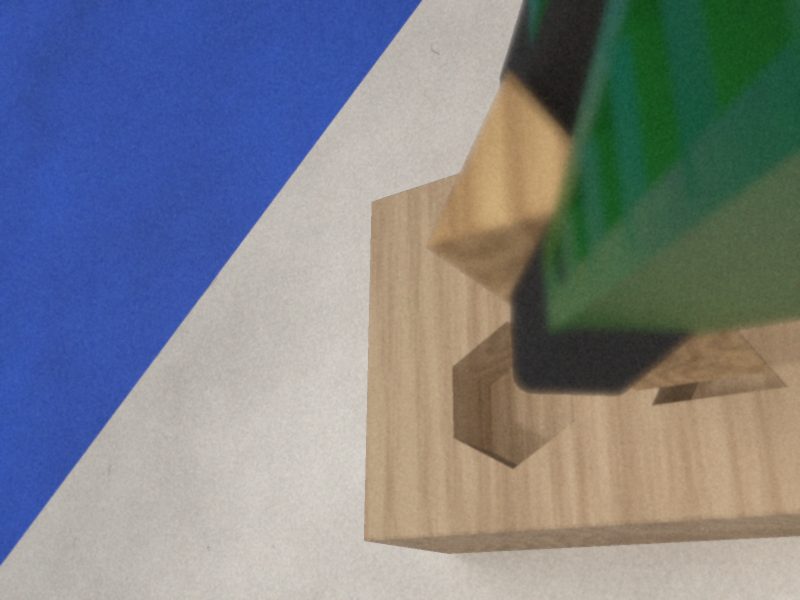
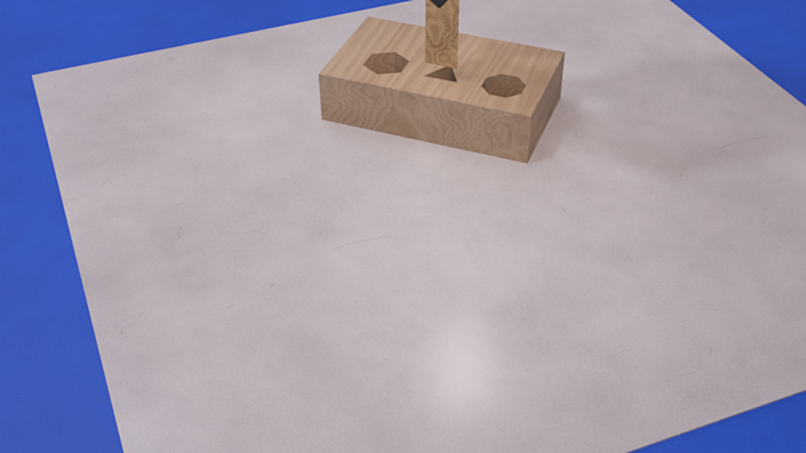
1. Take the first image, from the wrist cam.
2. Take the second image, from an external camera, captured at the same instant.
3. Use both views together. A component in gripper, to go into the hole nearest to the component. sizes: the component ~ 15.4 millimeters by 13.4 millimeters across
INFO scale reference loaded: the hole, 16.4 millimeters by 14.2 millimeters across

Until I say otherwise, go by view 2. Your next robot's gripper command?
It's lined up and straight, so guide it straight in.
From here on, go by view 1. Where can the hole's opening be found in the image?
(711, 360)
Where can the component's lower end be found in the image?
(697, 346)
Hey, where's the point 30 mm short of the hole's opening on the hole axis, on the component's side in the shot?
(630, 282)
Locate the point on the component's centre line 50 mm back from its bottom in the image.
(509, 164)
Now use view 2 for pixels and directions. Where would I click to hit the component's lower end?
(444, 61)
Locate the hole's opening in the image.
(444, 74)
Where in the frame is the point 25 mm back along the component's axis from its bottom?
(445, 11)
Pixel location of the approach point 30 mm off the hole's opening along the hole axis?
(445, 15)
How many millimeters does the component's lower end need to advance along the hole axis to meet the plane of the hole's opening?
6.7 mm
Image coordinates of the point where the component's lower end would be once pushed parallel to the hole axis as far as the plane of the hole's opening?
(444, 74)
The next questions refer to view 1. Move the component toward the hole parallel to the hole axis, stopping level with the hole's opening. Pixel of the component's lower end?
(712, 361)
